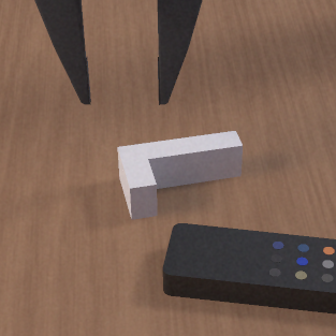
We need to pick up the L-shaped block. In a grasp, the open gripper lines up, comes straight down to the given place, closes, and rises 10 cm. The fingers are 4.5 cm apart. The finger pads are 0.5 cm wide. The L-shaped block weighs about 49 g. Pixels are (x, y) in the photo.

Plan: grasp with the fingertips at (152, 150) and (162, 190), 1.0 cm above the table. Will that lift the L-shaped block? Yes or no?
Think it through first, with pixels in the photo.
Way in: clear.
The fingers overlap it by 1.8 cm from their tips.
Width at the pads: 1.7 cm
Once gripped, the pads press on it head-on.
Weight: about 49 g
Center of mass: (171, 168), 1.0 cm horizontally from the middle of where it's gripped
The pads can hold that.
Answer: Yes
